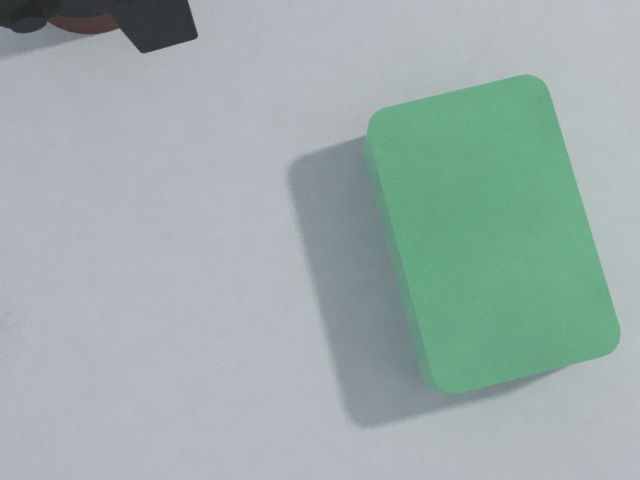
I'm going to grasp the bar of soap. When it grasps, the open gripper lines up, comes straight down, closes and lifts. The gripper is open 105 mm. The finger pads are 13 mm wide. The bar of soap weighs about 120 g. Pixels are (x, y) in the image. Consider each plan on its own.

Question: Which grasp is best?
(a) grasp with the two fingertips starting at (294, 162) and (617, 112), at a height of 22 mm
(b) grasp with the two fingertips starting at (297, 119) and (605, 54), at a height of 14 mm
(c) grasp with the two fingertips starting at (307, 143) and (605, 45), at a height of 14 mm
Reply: (a)

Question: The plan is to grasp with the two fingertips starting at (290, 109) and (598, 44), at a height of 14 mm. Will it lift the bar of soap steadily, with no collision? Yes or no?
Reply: No

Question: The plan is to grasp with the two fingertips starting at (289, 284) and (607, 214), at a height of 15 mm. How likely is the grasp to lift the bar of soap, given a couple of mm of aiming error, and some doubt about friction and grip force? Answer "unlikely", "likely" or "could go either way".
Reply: likely

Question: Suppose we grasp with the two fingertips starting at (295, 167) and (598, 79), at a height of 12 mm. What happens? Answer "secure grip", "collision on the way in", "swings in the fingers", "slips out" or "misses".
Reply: secure grip

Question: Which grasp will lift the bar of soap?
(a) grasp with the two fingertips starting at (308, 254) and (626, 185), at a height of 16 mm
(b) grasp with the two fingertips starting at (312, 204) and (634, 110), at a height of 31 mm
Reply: (a)

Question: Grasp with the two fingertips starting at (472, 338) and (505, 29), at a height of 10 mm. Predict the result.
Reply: A finger hits the bar of soap on the way in.
